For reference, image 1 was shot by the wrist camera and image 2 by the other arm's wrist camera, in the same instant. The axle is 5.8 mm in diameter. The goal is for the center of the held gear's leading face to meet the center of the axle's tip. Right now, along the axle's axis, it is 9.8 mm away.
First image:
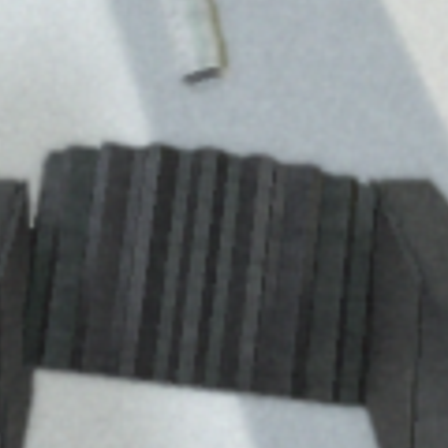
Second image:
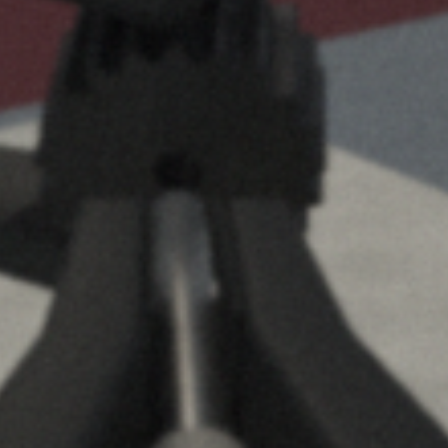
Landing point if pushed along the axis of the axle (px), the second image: [181, 200]
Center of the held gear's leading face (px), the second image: [178, 173]
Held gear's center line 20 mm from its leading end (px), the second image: [189, 82]
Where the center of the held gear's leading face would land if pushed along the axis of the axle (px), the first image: [193, 89]
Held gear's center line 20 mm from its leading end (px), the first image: [189, 377]
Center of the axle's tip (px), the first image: [207, 85]
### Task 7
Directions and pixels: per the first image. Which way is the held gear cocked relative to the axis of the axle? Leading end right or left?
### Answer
Right
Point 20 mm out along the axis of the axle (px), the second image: [173, 159]
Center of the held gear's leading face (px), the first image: [212, 178]
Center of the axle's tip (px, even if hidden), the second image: [177, 212]
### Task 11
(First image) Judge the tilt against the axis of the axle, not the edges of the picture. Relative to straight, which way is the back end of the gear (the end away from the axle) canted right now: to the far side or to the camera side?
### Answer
Far side
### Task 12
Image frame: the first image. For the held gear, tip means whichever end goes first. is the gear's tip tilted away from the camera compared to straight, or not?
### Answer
no
